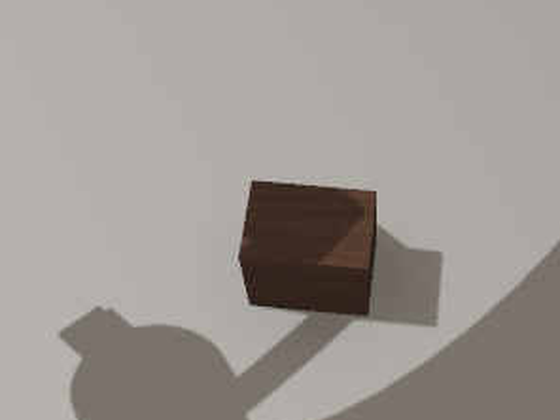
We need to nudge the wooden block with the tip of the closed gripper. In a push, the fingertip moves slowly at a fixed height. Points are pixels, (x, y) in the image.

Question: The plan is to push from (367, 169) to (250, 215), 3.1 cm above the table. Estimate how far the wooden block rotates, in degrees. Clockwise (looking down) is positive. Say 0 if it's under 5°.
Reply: -25
